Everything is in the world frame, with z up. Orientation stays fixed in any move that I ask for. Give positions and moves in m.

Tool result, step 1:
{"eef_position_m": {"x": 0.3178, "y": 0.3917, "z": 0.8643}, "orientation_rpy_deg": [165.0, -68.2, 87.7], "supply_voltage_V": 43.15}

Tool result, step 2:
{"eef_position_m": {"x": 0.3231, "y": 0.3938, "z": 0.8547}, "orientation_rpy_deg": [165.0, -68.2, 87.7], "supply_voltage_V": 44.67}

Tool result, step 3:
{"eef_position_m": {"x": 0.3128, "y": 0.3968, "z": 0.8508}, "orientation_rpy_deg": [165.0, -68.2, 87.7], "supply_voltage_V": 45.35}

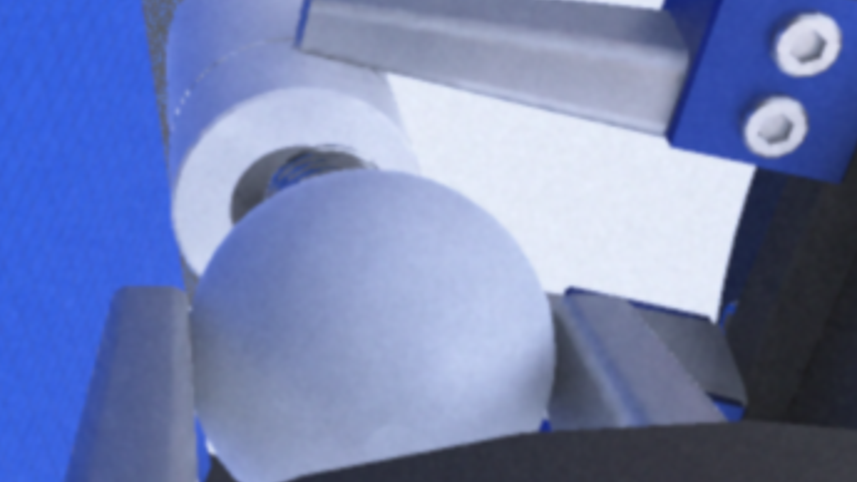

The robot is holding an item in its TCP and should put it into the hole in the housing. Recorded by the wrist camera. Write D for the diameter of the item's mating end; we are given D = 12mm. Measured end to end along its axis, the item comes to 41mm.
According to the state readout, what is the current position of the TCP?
{"x": 0.3128, "y": 0.3968, "z": 0.8508}
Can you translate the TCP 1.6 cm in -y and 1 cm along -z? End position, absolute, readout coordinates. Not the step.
{"x": 0.3128, "y": 0.3808, "z": 0.8408}
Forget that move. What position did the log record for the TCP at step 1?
{"x": 0.3178, "y": 0.3917, "z": 0.8643}
